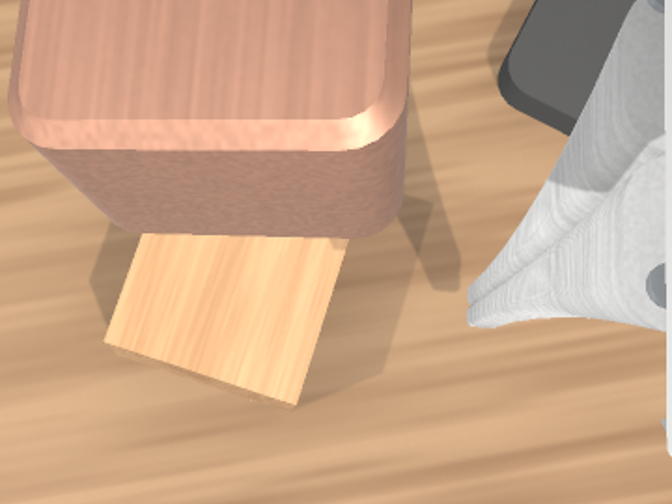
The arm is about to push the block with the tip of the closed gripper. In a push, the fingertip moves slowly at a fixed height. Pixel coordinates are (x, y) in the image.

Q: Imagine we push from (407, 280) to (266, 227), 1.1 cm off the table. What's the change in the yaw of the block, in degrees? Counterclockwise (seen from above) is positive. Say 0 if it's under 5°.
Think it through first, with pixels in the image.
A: In the image, it goes mostly left.
The center of mass is at (231, 288).
The push's line passes above the center of mass.
Pushing left, above the center of mass, turns it counterclockwise.
Answer: 32
